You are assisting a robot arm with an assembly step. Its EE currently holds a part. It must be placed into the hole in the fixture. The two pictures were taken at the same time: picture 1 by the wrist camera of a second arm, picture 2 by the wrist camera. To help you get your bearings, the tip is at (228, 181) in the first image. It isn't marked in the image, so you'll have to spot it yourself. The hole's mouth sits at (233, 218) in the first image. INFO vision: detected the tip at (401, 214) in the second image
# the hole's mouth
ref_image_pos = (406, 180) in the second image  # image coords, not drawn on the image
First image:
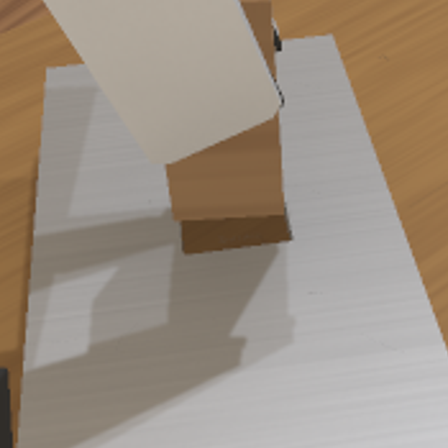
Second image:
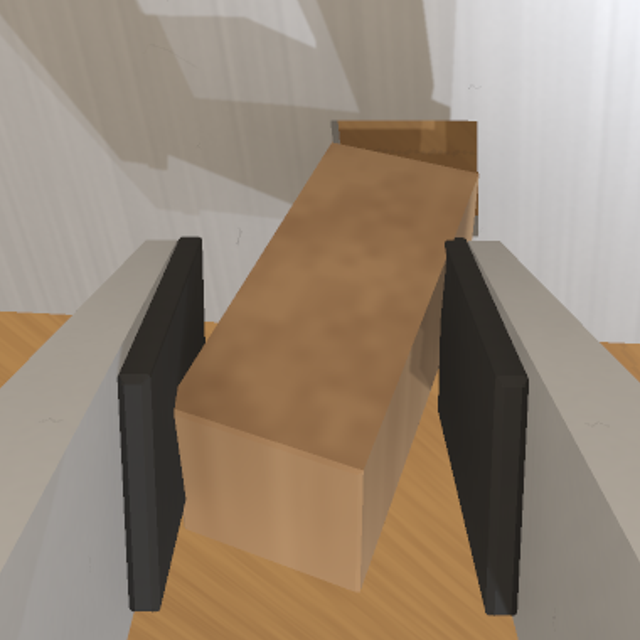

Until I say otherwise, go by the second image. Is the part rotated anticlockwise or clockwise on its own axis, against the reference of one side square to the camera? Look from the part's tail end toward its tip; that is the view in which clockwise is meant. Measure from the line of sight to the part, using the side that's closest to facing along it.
anticlockwise

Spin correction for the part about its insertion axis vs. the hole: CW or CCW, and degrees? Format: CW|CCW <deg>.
CCW 6

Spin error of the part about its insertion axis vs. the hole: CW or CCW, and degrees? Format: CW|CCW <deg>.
CW 6

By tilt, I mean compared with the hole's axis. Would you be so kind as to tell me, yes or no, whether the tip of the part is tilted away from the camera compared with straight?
No

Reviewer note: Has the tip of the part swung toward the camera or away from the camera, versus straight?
The tip has swung 2° toward the camera.

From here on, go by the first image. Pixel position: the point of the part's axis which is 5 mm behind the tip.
(226, 154)

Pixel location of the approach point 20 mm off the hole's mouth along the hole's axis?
(218, 92)

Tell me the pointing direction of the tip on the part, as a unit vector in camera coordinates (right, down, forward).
[0.02, 0.71, 0.70]

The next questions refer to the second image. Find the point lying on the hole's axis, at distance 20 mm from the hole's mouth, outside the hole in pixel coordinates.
(387, 310)

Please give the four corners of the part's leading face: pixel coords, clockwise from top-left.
(332, 140), (479, 171), (467, 285), (333, 251)

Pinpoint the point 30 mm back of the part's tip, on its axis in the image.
(291, 447)

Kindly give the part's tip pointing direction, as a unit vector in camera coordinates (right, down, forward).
[0.37, -0.53, 0.76]

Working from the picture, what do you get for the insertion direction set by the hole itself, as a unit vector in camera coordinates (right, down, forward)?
[0.18, -0.54, 0.82]

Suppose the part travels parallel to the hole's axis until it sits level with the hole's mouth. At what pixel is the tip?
(406, 179)

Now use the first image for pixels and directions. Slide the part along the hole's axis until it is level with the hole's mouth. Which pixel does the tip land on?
(233, 218)
